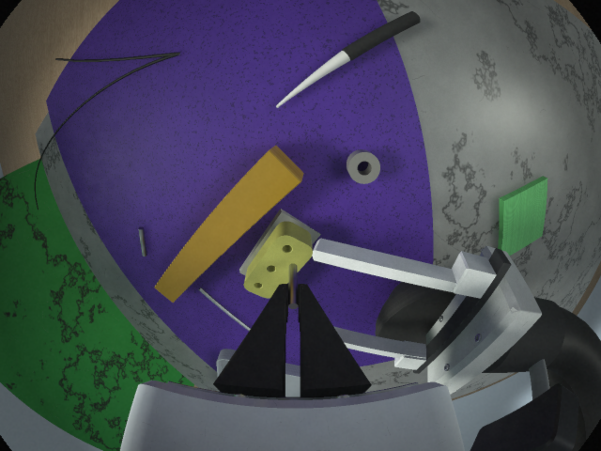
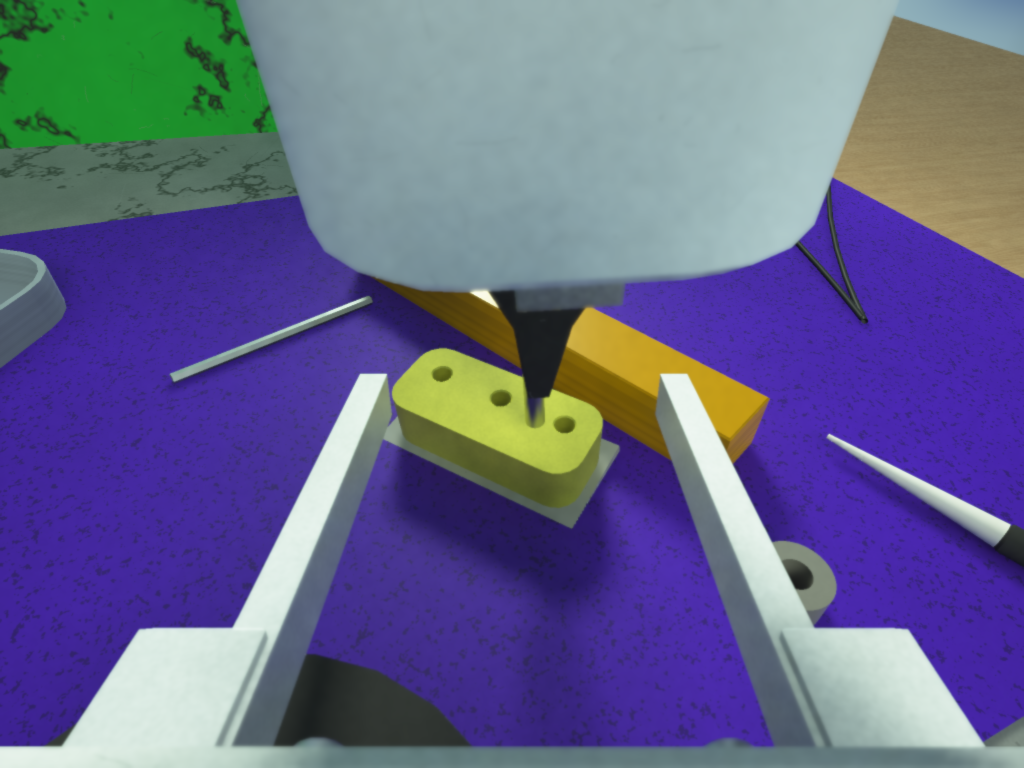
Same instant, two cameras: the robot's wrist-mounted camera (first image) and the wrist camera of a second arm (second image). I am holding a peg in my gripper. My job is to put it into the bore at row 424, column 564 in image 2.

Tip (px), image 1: (293, 266)
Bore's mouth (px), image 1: (287, 249)
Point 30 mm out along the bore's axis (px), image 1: (286, 282)
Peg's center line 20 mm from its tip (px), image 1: (293, 289)
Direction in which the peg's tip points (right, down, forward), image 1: [-0.01, -0.57, 0.82]
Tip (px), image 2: (535, 420)
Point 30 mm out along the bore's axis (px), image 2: (567, 350)
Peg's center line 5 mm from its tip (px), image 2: (534, 409)
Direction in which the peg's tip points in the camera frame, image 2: [0.04, 0.66, 0.75]
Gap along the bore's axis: 7.2 mm
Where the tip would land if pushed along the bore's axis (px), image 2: (535, 436)
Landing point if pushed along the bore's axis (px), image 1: (293, 259)
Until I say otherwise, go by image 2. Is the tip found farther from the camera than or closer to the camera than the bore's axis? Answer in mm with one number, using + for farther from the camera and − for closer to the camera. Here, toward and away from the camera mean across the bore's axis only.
-4.6
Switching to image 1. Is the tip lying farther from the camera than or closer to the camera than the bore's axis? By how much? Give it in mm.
8.7 mm farther
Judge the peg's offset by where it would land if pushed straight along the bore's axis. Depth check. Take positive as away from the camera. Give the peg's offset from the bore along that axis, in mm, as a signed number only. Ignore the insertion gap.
+8.7
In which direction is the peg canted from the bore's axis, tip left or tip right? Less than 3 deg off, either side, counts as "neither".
neither
